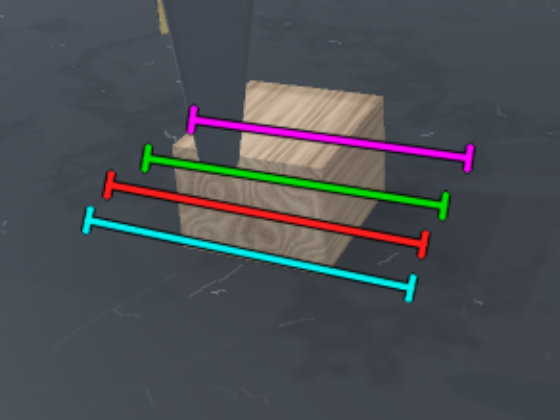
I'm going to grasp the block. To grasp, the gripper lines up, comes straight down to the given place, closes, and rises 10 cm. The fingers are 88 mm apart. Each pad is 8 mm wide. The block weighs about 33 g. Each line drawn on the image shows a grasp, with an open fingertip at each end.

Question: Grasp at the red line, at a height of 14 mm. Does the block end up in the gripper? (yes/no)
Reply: yes
